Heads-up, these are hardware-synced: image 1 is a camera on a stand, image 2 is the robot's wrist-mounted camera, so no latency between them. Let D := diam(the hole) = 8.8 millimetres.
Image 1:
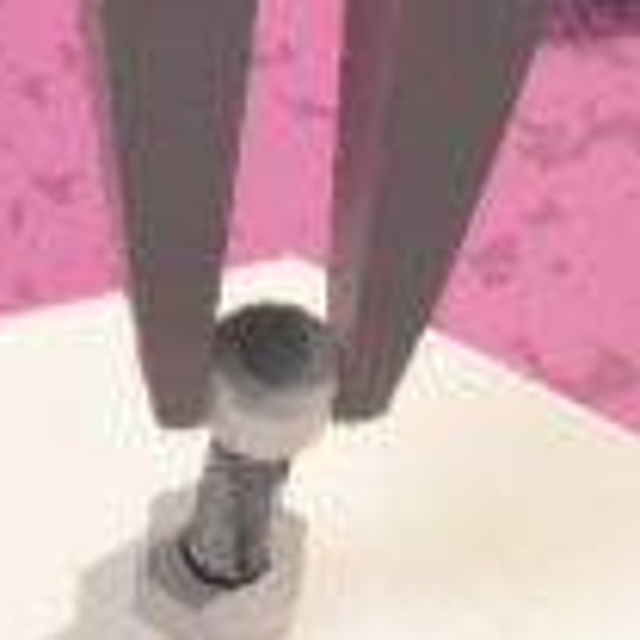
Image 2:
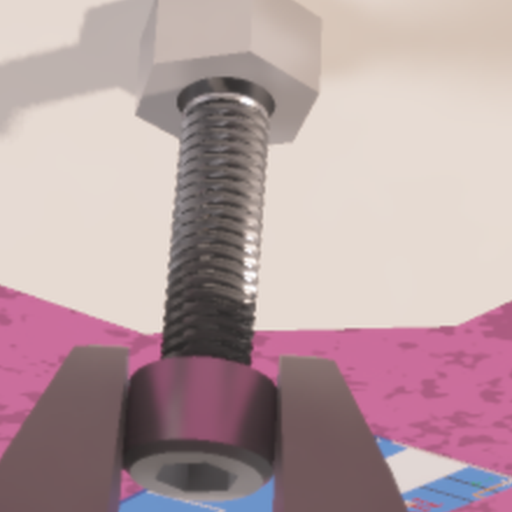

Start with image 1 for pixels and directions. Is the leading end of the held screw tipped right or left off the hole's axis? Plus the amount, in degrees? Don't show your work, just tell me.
right, 2°
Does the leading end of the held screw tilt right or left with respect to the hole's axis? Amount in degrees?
right, 2°
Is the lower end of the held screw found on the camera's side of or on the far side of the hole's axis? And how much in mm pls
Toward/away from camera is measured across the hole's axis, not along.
0 mm
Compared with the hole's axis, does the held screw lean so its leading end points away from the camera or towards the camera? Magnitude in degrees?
towards, 1°
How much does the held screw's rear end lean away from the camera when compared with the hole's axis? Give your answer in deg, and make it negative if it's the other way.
+1
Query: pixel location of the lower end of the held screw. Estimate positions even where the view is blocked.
(228, 541)
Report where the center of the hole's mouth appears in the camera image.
(226, 547)
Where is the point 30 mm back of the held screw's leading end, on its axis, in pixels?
(269, 381)
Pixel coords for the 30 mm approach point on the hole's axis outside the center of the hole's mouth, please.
(276, 395)
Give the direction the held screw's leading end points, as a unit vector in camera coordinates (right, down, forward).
[-0.05, 0.55, 0.84]
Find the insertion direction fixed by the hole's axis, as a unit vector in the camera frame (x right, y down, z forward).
[-0.08, 0.53, 0.85]
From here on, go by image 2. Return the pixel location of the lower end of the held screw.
(226, 115)
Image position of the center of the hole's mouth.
(225, 104)
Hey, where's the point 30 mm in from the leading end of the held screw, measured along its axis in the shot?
(200, 424)
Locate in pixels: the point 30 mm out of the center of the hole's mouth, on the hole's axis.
(210, 415)
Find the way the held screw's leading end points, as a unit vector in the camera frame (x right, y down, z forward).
[0.07, -0.92, 0.39]
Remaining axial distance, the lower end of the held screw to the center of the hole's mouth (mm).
1 mm
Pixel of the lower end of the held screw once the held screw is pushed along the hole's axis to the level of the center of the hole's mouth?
(226, 104)
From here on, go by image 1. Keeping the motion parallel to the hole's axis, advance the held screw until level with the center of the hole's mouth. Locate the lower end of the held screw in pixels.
(226, 547)
